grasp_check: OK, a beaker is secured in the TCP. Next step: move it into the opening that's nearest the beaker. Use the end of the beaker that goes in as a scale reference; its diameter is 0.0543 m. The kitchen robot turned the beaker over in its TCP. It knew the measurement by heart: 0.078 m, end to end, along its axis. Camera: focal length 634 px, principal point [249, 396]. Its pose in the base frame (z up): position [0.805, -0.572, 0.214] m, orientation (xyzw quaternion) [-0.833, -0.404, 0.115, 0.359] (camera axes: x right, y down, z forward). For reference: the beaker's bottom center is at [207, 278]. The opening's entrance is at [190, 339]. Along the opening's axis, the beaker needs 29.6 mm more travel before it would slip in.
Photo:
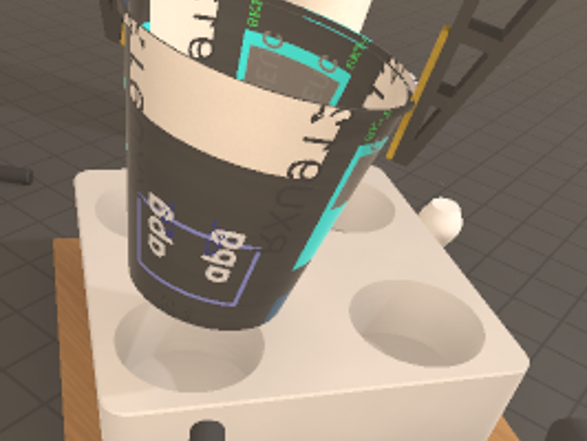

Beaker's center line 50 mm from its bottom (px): [246, 139]
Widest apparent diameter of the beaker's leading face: 159 px
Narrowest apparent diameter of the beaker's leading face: 90 px
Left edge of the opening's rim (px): [114, 334]
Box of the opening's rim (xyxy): [114, 293, 264, 392]
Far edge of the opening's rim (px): [193, 293]
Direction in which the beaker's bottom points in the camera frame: [-0.27, 0.68, 0.68]
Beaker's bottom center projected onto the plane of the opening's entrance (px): [203, 342]

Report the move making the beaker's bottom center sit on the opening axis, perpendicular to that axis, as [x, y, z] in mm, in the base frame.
[-4.5, -3.0, 0.0]

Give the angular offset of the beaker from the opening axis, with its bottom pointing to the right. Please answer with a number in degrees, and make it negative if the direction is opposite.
-10

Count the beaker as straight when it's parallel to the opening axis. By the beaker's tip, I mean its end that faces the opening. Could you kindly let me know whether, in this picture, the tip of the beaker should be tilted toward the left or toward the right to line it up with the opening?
The tip should be tilted toward the right.

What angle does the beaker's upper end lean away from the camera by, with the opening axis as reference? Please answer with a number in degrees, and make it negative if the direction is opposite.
0

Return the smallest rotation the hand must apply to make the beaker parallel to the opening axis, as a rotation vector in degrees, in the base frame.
[8, -6, 0]
